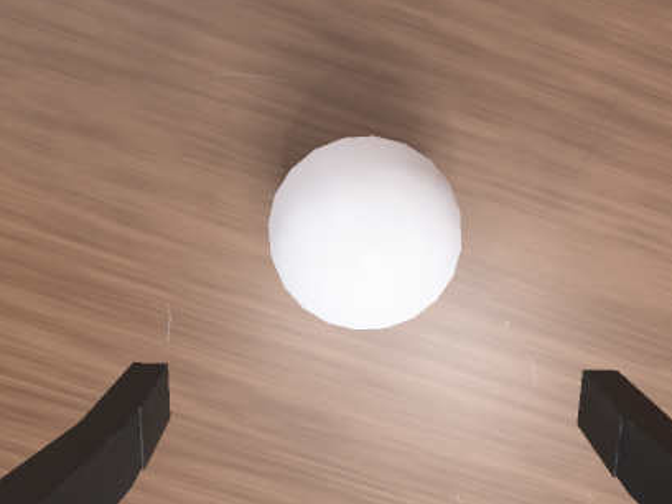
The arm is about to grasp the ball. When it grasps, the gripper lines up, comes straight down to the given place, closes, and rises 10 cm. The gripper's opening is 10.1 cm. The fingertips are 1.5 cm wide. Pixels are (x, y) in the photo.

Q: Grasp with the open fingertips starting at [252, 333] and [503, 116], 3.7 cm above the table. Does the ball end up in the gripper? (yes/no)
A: yes
